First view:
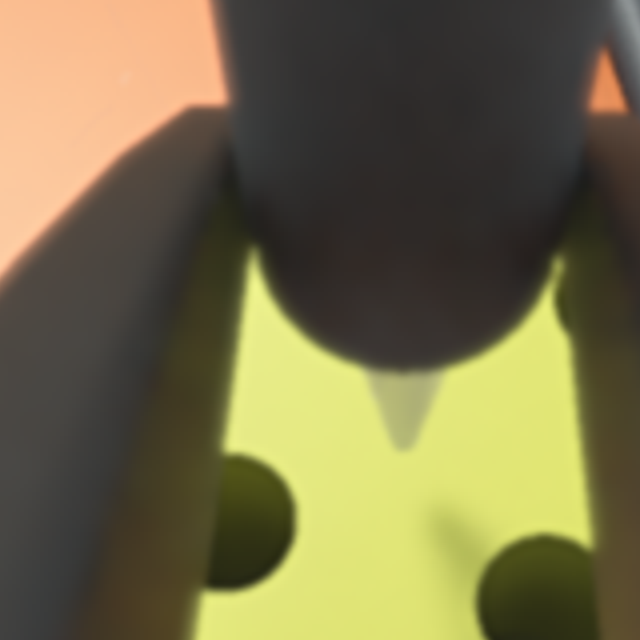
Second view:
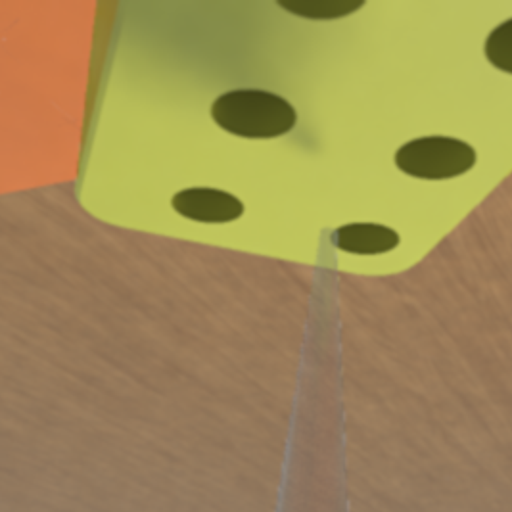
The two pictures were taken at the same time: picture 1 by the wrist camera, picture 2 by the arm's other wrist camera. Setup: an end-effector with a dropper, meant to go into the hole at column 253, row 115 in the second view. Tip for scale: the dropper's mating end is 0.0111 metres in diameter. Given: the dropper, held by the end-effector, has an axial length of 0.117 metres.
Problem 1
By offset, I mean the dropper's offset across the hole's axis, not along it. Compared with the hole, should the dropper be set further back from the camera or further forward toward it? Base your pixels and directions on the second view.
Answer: Further forward
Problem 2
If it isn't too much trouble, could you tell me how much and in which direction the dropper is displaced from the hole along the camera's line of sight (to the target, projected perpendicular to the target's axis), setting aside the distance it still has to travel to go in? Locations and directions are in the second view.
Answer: 11.3 mm away from the camera
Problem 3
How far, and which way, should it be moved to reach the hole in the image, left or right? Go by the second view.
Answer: 11.4 mm left
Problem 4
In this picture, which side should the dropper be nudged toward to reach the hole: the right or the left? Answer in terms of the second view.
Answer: It should be nudged toward the left.
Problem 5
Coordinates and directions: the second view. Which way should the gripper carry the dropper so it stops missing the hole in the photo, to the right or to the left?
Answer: It should carry it to the left.
